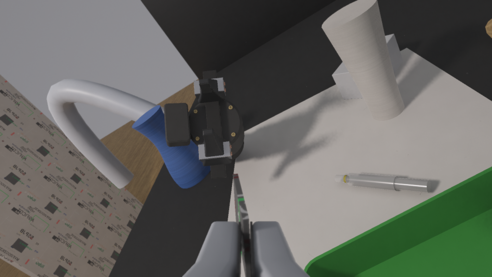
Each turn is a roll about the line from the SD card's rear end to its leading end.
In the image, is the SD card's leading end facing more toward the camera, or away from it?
Away
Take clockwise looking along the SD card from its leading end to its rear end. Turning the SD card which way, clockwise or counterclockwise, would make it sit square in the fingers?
Counterclockwise
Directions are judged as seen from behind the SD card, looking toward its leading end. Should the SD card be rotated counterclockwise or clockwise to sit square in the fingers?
Clockwise
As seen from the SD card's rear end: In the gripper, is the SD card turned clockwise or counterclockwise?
Counterclockwise
